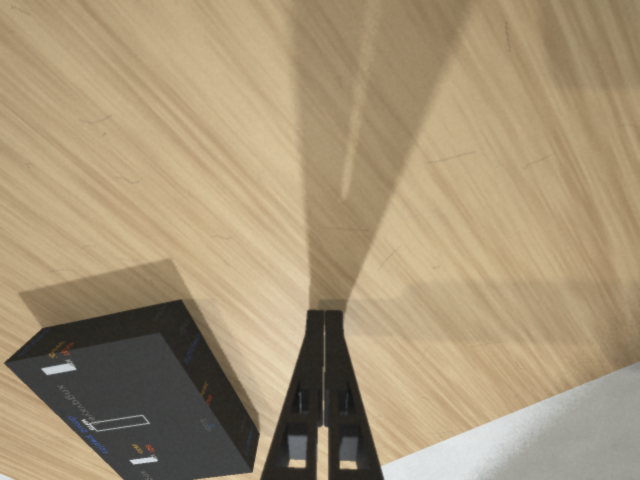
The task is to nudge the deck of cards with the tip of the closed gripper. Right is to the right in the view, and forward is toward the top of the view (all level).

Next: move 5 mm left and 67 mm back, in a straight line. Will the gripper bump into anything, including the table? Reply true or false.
false

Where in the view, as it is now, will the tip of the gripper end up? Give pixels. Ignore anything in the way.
[313, 435]

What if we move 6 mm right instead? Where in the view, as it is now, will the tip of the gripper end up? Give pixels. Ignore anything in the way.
[340, 328]
